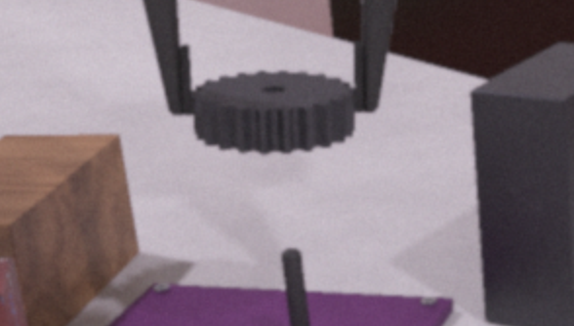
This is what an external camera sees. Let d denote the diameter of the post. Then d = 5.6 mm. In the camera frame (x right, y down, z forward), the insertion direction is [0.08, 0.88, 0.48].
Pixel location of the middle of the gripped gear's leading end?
(274, 132)
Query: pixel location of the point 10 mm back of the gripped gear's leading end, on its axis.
(273, 92)
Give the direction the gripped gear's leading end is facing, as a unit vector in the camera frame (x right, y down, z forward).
[0.00, 0.89, 0.45]
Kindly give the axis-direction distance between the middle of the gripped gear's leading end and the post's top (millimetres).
32.0
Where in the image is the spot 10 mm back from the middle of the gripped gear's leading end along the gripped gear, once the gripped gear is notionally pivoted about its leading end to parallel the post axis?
(270, 93)
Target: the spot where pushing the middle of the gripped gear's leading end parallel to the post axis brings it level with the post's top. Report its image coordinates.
(289, 250)
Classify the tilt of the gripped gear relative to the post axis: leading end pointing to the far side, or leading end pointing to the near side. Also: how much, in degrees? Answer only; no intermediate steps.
1.4° to the near side
